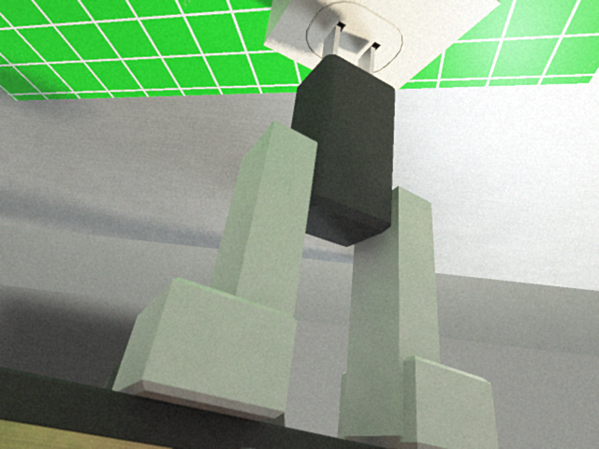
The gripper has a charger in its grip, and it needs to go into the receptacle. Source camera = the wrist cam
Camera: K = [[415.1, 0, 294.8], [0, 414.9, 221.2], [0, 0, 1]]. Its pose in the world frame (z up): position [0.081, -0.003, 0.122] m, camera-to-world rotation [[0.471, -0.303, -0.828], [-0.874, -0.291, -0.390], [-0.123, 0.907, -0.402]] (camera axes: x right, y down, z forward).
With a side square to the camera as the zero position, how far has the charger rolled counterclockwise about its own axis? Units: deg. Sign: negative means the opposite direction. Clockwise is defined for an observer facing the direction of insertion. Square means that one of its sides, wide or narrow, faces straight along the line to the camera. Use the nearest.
-32
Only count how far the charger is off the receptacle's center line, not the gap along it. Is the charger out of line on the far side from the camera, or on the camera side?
On the camera side, 0.9 mm.
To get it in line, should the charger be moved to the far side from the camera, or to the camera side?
To the far side from the camera, 0.9 mm.
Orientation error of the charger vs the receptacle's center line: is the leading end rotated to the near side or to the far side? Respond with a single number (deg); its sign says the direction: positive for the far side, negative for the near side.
0
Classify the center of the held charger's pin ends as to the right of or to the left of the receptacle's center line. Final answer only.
left
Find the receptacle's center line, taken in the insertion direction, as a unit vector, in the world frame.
[0.00, 0.00, -1.00]
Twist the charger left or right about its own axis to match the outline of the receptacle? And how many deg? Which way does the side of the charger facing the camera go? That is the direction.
2° left
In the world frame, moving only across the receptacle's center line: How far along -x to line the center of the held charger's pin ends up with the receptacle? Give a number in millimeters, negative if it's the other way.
+0.2
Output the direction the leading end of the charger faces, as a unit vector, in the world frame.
[0.00, 0.00, -1.00]
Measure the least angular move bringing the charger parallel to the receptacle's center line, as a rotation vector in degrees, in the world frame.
[0, 0, 0]
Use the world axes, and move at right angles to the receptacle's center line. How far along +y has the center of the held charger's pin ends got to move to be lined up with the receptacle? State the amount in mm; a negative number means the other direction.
-1.4
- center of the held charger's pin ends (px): (349, 43)
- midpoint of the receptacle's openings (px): (353, 41)
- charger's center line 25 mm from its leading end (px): (343, 110)
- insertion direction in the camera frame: [0.12, -0.91, 0.40]
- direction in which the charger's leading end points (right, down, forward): [0.12, -0.91, 0.40]
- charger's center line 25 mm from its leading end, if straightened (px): (343, 110)
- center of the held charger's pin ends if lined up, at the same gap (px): (353, 45)
